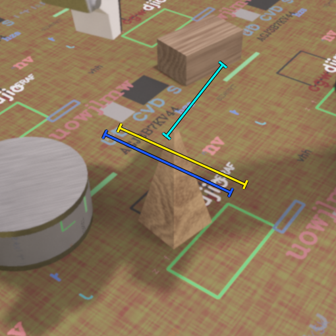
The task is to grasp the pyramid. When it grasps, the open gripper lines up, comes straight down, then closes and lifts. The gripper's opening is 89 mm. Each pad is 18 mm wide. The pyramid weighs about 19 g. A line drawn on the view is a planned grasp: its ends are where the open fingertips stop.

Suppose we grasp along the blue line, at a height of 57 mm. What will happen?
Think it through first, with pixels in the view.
Open fingertips: (104, 134) and (230, 192)
Way in: clear.
The fingers overlap it by 17 mm from their tips.
Width at the pads: 10 mm
Once gripped, the pads press on it about 15° from head-on.
Weight: about 19 g
Center of mass: (174, 198), 3 mm horizontally from the middle of where it's gripped
The pads can hold that.
Answer: It's held firmly, and lifts cleanly.
